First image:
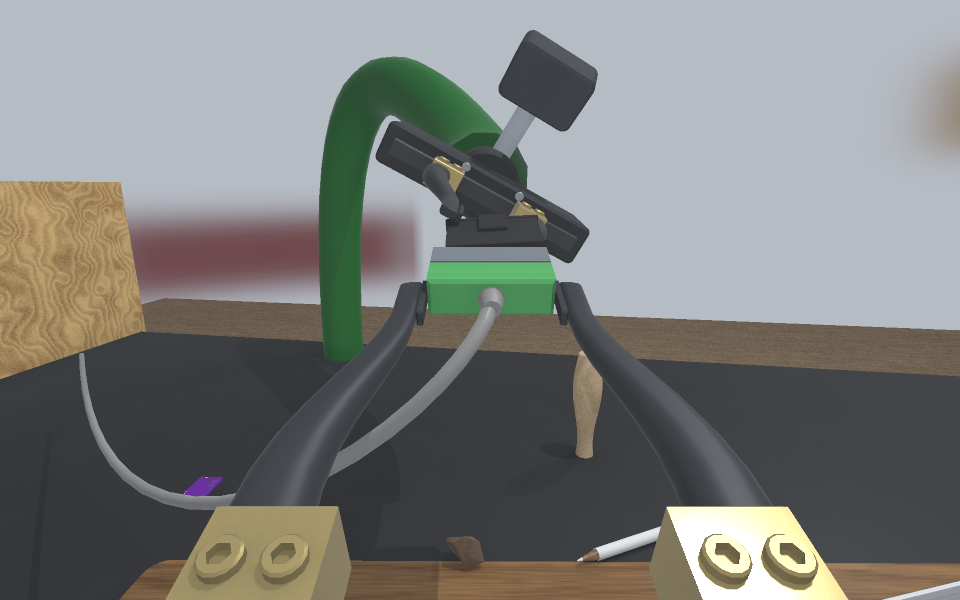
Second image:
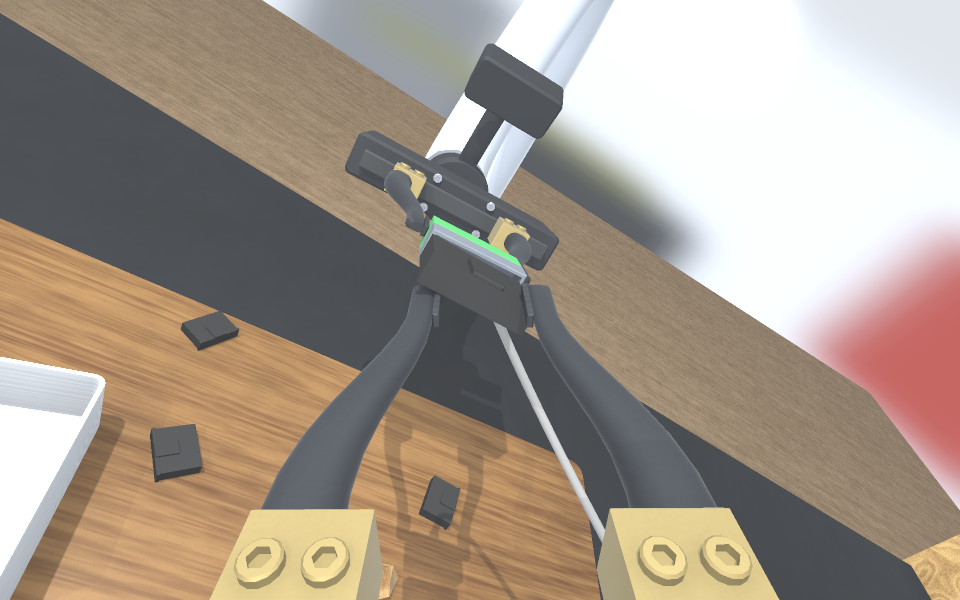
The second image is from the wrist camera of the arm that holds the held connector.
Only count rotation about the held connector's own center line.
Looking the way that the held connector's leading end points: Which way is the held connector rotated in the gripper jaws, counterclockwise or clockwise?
clockwise
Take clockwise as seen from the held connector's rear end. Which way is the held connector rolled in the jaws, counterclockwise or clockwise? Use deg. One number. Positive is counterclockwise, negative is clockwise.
-31
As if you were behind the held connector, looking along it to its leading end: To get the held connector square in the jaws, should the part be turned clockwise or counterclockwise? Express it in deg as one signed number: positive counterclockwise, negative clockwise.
31
